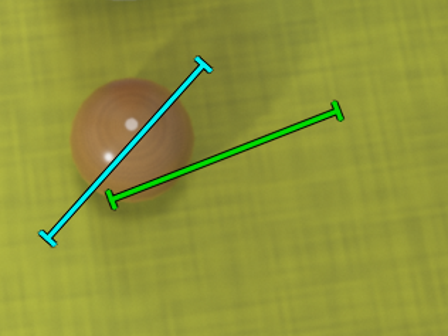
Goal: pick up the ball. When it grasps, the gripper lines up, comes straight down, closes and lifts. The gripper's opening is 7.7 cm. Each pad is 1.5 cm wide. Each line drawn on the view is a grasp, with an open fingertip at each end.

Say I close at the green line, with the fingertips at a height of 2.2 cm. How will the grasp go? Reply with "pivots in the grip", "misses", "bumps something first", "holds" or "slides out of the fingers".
bumps something first
